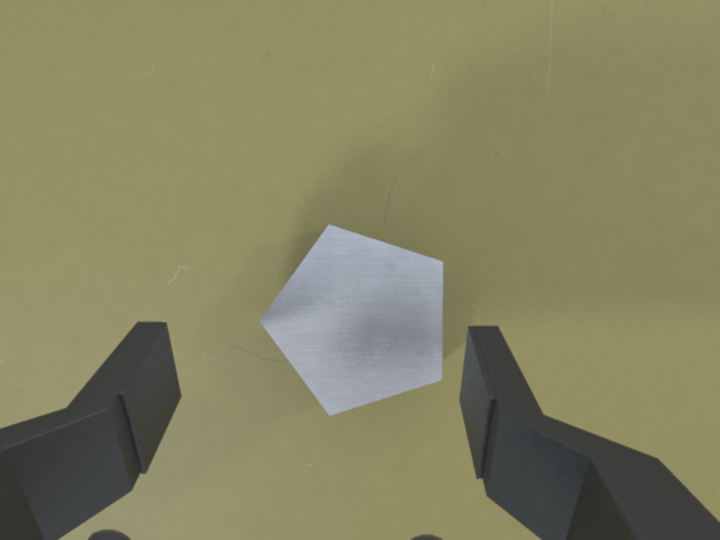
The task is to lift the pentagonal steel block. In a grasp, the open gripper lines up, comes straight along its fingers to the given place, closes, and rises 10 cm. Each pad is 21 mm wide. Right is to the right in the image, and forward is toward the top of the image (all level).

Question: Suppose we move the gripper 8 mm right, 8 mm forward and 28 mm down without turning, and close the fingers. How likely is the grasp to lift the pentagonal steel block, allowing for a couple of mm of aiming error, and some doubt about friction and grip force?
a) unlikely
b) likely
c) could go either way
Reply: b

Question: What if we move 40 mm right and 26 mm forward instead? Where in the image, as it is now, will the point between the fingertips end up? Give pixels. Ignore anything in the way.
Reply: (500, 243)

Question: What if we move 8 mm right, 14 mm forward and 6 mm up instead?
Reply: (353, 302)

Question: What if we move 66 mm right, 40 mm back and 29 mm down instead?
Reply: (563, 482)
